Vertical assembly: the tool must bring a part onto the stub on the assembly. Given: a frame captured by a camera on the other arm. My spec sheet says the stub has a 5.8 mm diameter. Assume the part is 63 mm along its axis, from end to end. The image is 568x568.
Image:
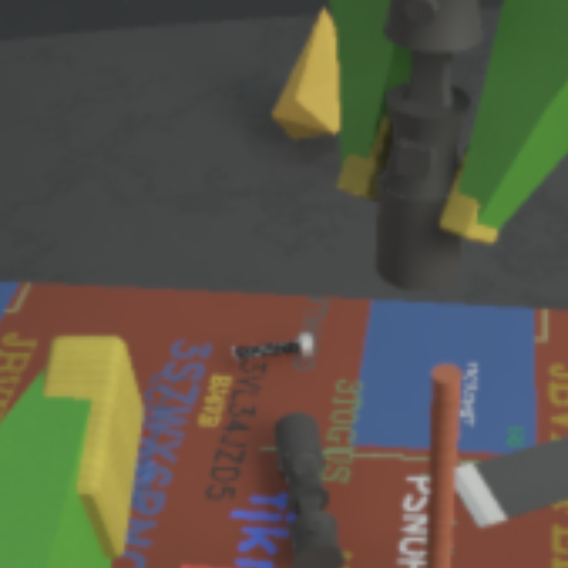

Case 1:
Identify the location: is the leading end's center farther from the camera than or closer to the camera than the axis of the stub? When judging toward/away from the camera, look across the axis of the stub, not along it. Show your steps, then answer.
Leading end at [416, 268], stub at [446, 373]
Gap along the axis ≈ 22.1 mm
Pushed straight on, it lands at [415, 357]
Its miss has a component of 14.7 px farther from the camera
Scale that way ≈ 3.26 px/mm
Offset = 14.7 / 3.26 = 4.5 mm
Answer: Farther
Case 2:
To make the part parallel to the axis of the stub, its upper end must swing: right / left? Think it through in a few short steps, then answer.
Leading end at [416, 268]
50 mm back along its center line: [433, 21]
If it were straight, that would be at [421, 24]
The difference has a component of 12.1 px right
At about 6.03 px/mm, that's 12.1 / 6.03 = 2.0 mm
Its upper end leans asin(2.0 / 50) = 2° that way, so its leading end points left
Answer: Left
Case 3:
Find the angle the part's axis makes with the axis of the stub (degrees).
3
